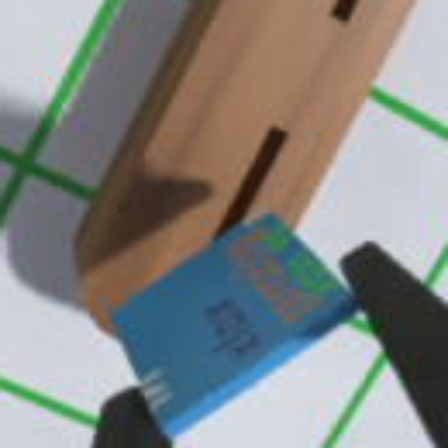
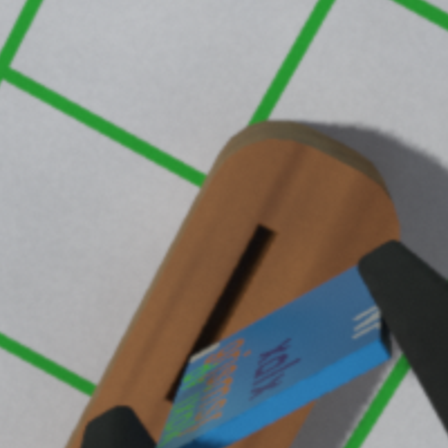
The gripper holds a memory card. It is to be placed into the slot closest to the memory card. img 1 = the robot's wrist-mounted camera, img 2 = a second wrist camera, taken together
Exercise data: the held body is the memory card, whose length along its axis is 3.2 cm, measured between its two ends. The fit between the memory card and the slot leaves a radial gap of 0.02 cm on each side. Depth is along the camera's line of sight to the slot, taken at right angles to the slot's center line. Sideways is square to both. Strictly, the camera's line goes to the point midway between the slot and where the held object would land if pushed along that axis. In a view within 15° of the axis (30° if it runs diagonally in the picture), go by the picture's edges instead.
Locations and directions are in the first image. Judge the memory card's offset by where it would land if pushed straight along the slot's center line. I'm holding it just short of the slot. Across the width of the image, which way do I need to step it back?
To the right.
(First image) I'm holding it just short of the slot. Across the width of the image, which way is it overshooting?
To the left.
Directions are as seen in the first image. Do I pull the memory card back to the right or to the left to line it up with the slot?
right
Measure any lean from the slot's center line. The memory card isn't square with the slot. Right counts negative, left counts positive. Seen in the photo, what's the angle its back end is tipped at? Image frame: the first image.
-3.5°
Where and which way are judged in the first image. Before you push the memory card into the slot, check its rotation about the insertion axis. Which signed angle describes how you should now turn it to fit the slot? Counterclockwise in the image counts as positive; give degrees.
+30.8°
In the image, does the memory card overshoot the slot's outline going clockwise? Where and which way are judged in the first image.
Yes.
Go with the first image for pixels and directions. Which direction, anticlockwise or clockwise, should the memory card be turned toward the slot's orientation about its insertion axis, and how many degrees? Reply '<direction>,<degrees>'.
anticlockwise,30.8
